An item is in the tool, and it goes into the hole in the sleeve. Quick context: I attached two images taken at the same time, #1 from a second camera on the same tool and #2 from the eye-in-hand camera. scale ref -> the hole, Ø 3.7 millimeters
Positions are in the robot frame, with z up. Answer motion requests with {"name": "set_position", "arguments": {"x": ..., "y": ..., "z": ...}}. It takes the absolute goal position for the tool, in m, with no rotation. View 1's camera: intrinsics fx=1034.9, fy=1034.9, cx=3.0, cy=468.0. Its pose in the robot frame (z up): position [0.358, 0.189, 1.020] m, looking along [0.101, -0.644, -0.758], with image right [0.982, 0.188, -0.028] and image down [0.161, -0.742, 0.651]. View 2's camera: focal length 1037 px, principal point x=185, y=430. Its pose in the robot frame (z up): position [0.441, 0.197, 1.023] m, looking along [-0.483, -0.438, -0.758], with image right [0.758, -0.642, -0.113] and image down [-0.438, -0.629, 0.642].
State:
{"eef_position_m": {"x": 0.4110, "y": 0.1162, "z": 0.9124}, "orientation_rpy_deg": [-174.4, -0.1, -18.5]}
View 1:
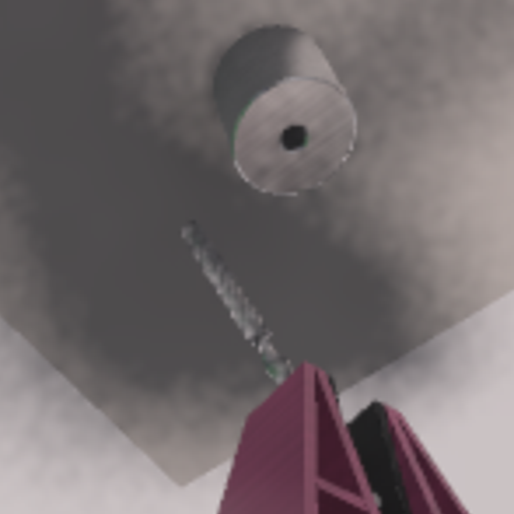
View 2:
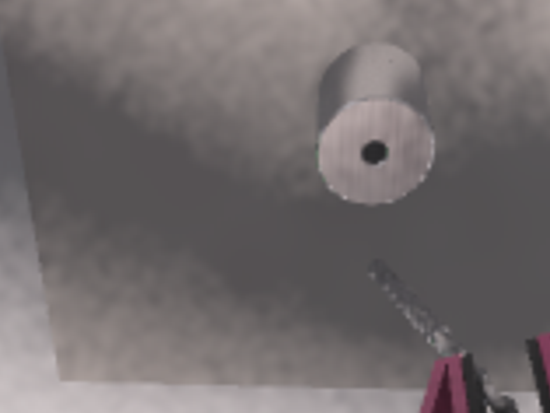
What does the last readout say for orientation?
[-174.4, -0.1, -18.5]

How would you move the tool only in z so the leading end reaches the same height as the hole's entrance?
{"name": "set_position", "arguments": {"x": 0.4110, "y": 0.1162, "z": 0.9118}}
